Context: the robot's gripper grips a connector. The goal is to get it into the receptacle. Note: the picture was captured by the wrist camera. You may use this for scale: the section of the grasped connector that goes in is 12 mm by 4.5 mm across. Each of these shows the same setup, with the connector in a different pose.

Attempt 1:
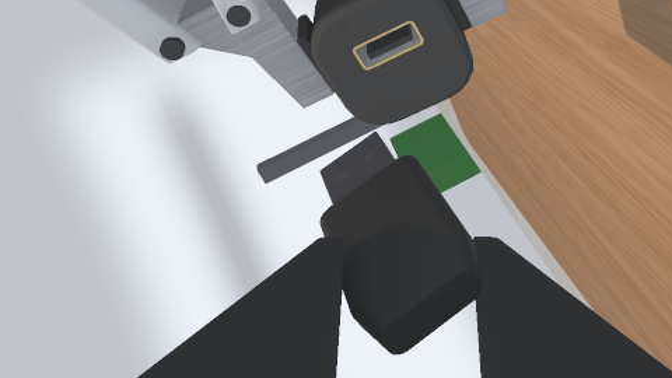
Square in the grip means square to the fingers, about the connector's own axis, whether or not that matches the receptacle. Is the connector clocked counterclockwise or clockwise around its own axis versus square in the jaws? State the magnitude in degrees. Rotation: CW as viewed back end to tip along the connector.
30° counterclockwise
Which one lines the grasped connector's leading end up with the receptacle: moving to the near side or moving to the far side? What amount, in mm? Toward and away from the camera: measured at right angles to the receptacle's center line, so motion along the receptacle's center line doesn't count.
11.4 mm to the near side
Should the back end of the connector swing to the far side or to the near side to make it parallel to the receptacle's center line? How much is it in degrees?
7° to the far side
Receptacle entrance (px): (388, 45)
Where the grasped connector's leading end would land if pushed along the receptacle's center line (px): (353, 96)

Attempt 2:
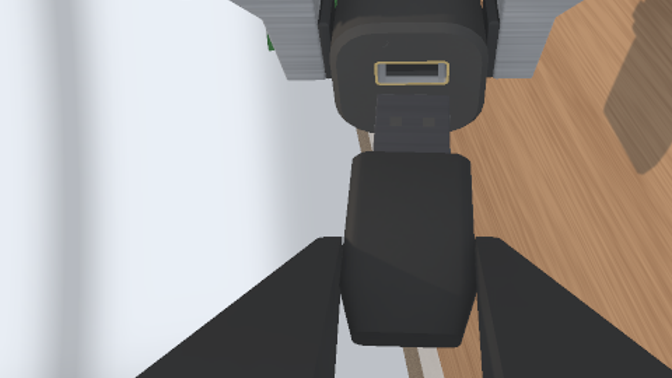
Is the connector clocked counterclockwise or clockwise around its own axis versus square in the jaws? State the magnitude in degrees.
0°
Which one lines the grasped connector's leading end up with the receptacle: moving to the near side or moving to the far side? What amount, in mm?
1.6 mm to the far side
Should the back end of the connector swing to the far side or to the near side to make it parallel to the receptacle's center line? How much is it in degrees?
5° to the near side
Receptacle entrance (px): (411, 73)
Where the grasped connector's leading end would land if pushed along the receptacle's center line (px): (412, 66)

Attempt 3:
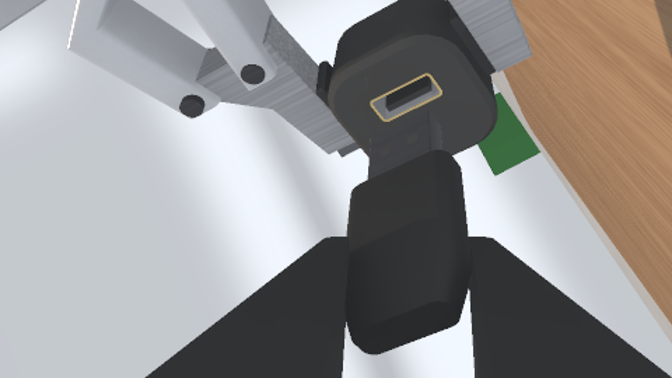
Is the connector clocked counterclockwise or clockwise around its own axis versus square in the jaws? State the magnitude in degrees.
31° counterclockwise
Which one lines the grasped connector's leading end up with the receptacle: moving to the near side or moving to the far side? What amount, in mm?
0.1 mm to the far side
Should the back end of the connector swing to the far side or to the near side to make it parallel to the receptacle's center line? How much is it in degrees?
0°
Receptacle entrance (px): (406, 98)
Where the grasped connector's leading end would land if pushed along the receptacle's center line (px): (405, 97)

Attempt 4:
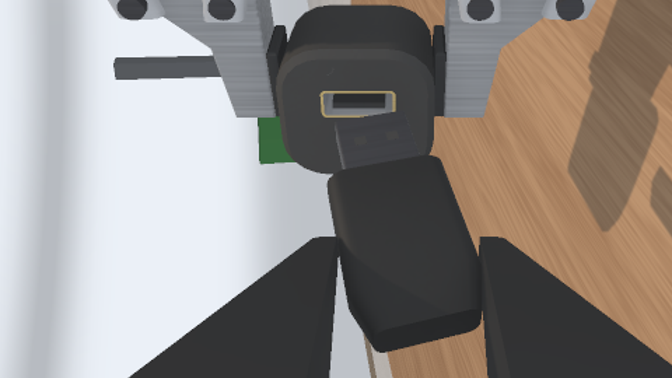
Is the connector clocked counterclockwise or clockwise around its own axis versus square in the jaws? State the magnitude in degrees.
1° clockwise
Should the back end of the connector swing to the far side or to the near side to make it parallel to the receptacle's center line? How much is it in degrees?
4° to the near side
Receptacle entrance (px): (358, 104)
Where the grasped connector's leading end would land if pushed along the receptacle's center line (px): (371, 104)

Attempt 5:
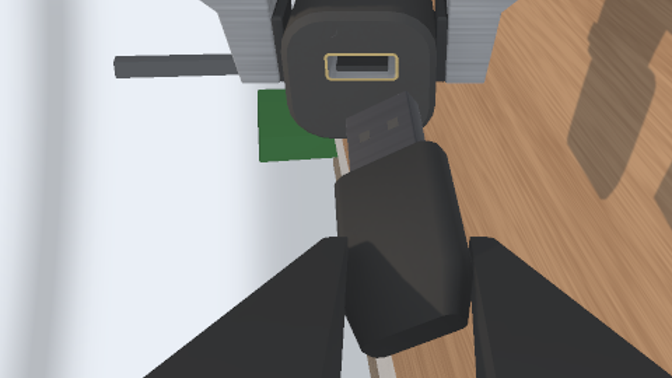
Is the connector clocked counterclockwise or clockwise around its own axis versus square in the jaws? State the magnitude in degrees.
28° counterclockwise
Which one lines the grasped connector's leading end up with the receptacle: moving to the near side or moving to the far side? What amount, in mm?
1.6 mm to the near side
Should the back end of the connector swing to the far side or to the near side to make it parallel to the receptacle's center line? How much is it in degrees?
11° to the near side
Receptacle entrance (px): (361, 66)
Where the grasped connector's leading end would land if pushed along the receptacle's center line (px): (383, 75)

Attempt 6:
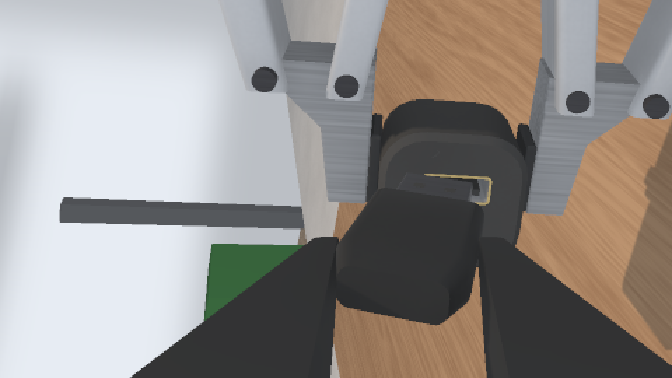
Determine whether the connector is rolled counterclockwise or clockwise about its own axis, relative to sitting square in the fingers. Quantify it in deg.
5° clockwise
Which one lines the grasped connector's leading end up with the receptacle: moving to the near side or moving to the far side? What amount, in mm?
4.3 mm to the far side
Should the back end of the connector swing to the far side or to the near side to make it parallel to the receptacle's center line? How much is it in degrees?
12° to the far side
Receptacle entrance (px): (455, 189)
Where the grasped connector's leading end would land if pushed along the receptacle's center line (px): (436, 171)

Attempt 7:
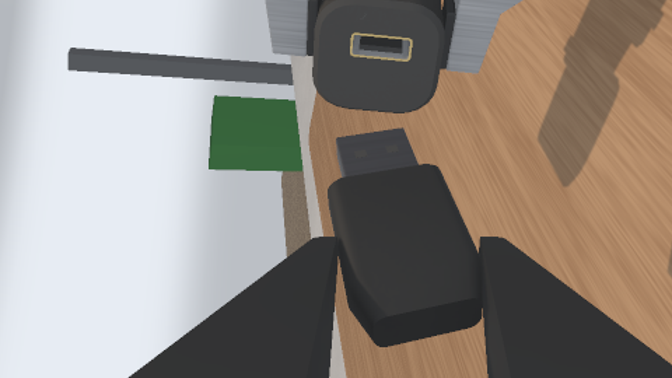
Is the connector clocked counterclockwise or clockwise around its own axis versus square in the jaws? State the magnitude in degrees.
0°
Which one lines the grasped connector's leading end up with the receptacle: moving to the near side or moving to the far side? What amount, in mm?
1.5 mm to the near side
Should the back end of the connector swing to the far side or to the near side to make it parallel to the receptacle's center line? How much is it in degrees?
3° to the far side
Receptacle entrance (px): (381, 47)
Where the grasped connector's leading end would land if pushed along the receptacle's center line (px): (377, 52)

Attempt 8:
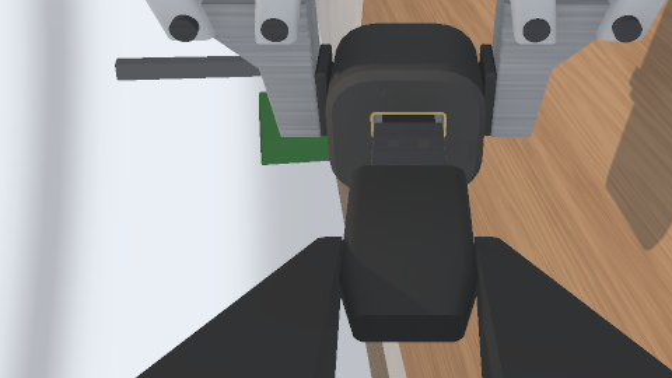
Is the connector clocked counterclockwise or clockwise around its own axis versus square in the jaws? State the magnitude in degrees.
0°
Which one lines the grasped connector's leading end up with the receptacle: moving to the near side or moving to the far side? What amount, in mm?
0.0 mm
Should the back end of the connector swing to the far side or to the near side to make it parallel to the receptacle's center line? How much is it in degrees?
0°
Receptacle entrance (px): (408, 125)
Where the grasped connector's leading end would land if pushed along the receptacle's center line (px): (408, 125)
